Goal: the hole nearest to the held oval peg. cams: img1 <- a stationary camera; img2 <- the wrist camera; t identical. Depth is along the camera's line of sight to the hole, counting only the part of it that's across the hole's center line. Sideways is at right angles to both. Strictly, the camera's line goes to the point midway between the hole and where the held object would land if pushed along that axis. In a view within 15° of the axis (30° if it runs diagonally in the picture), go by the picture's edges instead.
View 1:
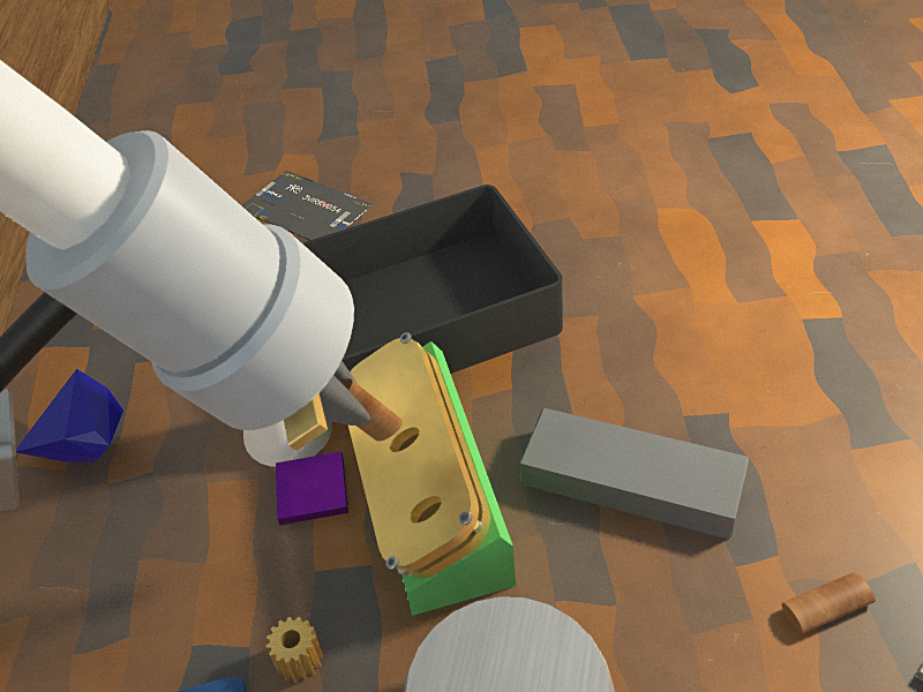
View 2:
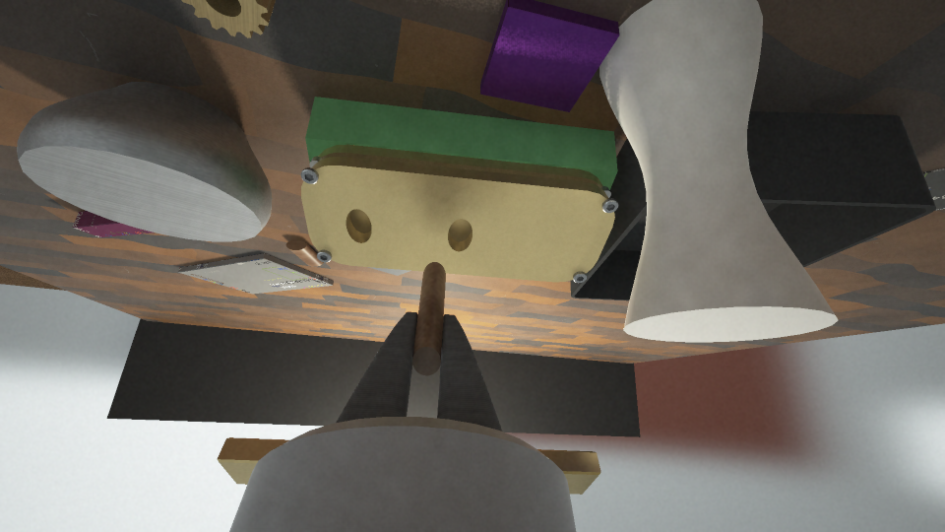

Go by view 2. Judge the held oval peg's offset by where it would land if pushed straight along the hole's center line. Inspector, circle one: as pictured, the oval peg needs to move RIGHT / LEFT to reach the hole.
Right
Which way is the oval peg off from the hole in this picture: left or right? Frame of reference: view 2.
left
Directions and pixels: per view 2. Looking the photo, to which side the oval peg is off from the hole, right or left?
Left
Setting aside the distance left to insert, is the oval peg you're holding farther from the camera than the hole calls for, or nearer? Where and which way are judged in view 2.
Farther
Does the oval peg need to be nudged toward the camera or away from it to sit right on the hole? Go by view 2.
Toward it
